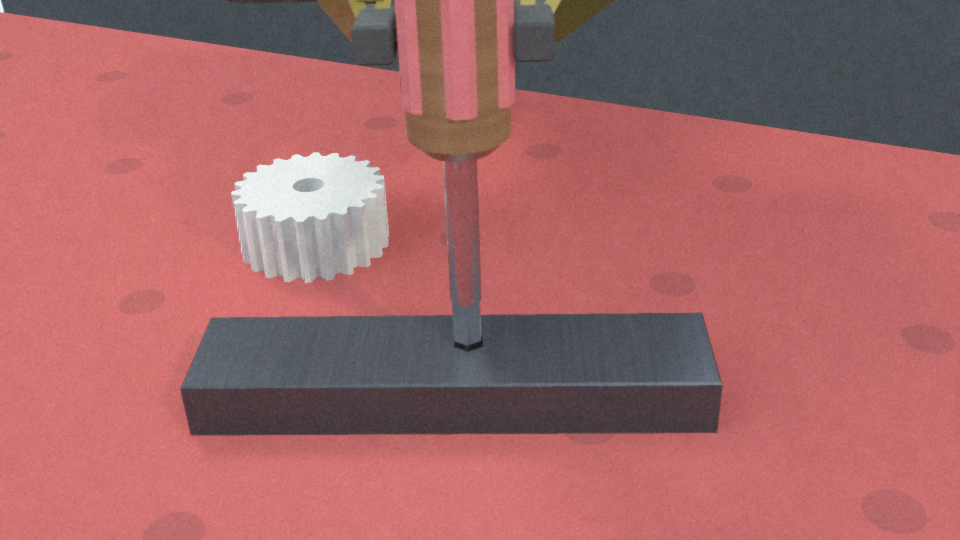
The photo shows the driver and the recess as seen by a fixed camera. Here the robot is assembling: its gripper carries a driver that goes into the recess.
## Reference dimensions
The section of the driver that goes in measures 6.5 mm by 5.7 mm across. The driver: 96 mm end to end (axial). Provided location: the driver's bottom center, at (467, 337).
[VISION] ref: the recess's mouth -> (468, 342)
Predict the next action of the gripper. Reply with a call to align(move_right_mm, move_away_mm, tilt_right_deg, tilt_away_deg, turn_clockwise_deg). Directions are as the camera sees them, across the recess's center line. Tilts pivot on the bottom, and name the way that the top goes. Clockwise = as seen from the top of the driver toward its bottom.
align(0.1, 0.0, 0, 0, 0)
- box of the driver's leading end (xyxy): [454, 329, 481, 346]
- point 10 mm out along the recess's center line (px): (466, 302)
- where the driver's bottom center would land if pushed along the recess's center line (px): (467, 341)
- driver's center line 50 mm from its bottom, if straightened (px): (458, 117)
